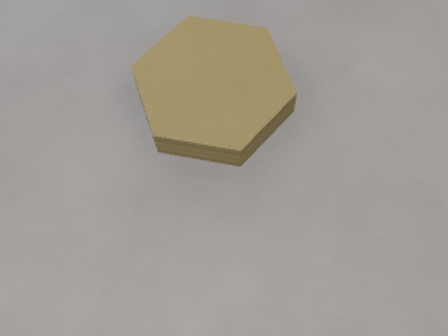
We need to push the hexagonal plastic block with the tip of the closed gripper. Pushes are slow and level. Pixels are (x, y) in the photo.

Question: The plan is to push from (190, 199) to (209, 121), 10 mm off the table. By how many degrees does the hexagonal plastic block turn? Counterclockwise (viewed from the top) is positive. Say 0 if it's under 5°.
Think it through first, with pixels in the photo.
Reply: In the photo, it goes mostly up.
The center of mass is at (213, 88).
The push's line passes through the center of mass.
Pushing up, through the center of mass, slides it with almost no turn.
Answer: 0
